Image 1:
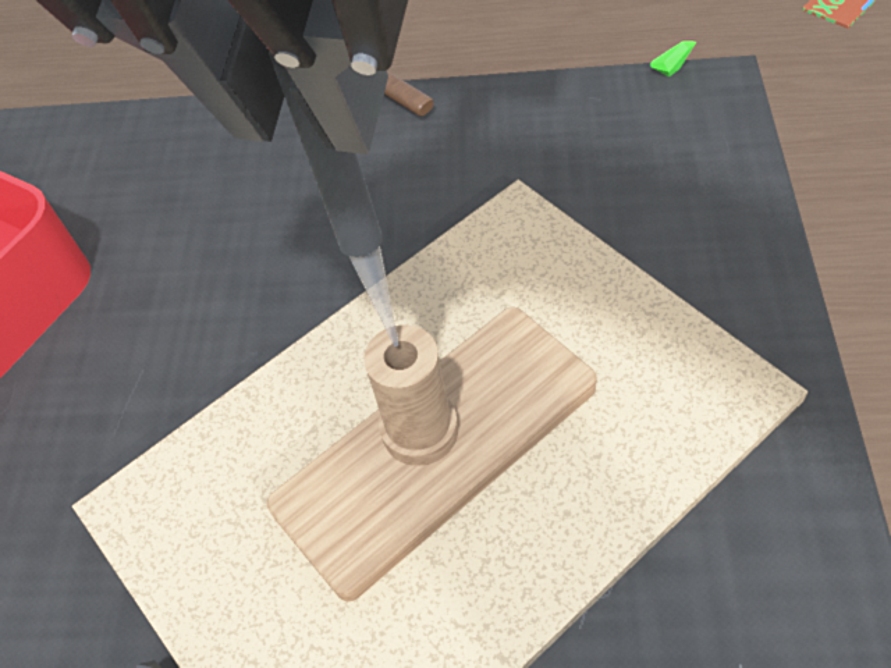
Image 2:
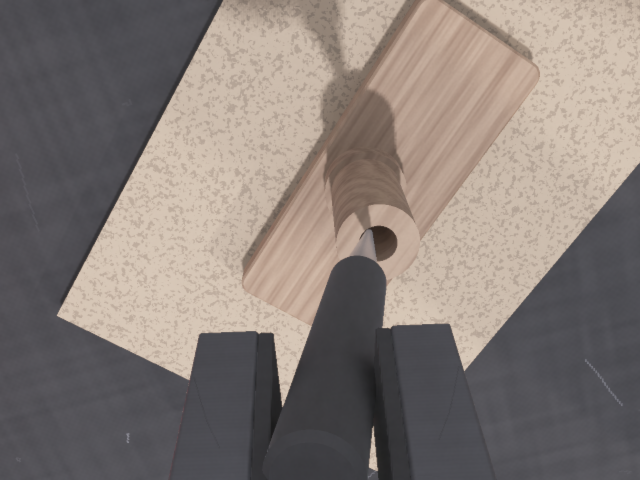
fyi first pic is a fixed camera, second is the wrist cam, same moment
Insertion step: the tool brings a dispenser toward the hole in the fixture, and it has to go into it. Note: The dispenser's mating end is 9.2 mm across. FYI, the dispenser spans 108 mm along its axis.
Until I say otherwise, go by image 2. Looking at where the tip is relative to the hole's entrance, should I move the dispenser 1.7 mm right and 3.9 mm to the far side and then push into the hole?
Not yet. Tilt the dispenser's back end 6° right and 10° to the far side, pivoting on its tip. Then make that move, and slide it straight in.
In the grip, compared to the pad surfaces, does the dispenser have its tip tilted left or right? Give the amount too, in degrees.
right, 8°
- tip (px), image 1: (396, 344)
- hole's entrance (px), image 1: (400, 355)
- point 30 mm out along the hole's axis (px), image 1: (385, 296)
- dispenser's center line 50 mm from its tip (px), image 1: (352, 215)
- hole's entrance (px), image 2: (378, 243)
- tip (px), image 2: (368, 232)
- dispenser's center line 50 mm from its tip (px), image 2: (354, 298)
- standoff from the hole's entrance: 0.3 mm
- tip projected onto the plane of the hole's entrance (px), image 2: (368, 232)
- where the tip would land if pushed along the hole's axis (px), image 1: (396, 344)
